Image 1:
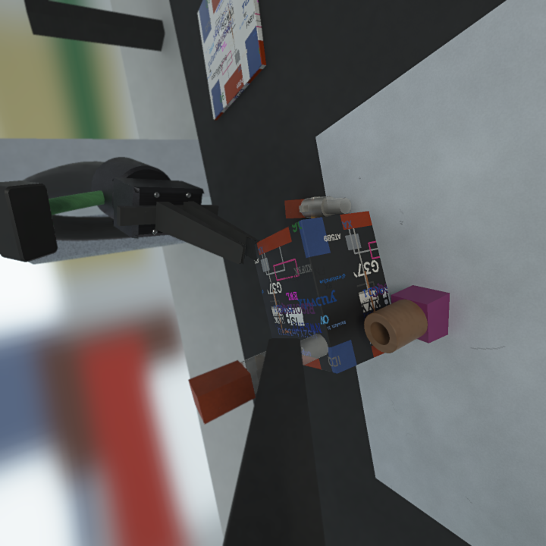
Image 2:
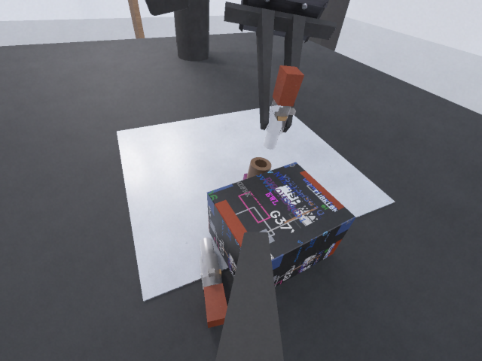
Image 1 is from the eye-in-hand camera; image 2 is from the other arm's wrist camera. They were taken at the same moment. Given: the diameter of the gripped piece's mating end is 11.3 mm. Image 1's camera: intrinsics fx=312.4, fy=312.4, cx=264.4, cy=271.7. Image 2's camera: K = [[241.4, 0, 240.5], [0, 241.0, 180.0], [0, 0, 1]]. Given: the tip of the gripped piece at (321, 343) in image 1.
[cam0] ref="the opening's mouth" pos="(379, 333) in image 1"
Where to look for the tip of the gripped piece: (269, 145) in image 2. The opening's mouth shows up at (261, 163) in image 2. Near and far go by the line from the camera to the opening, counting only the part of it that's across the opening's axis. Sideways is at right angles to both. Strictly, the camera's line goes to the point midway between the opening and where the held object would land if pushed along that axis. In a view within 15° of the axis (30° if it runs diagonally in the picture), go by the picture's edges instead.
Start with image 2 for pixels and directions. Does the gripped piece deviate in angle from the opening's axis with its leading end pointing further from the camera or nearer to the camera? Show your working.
If it were straight, the gripped piece would be seen about 58° from end-on
It's seen about 56° from end-on
Its back end leans 58 - 56 = 2° nearer to the camera, so its leading end points further from the camera
Final answer: further
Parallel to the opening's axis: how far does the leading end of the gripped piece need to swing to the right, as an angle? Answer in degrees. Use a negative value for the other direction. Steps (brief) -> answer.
Leading end at (269, 145)
50 mm back along its center line: (284, 93)
If it were straight, that would be at (284, 92)
The difference has a component of 0.8 px to the right
At about 1.29 px/mm, that's 0.8 / 1.29 = 0.6 mm
Its back end leans asin(0.6 / 50) = 1° that way, so its leading end points to the left
Final answer: +1
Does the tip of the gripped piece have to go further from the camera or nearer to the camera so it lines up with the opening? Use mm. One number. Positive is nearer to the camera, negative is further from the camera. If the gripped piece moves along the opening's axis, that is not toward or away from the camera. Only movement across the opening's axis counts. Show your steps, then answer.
Image 2: leading end at (269, 145), opening at (261, 163)
Image 1: leading end at (321, 343), opening at (379, 333)
Let g be the gap along the axis, d the offset away from image 2's camera, and s the offset to the right in image 2
s ≈ 3.1 mm
In image 2 it looks 17.5 mm out along the axis: 0.8 g + 0.6 d = 17.5
In image 1 it looks -8.5 mm across the axis (down is positive): 0.9 d + 0.43 s = -8.5
Solving: g = 30.1 mm, d = -10.9 mm
Final answer: -10.9
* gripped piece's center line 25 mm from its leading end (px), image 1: (280, 362)
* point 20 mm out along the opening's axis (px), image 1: (351, 347)
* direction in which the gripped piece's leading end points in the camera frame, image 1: [0.87, -0.27, 0.40]
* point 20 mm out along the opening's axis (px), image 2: (265, 147)
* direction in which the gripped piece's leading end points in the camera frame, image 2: [-0.16, 0.71, 0.69]
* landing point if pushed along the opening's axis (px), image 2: (262, 170)
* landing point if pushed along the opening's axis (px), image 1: (363, 323)
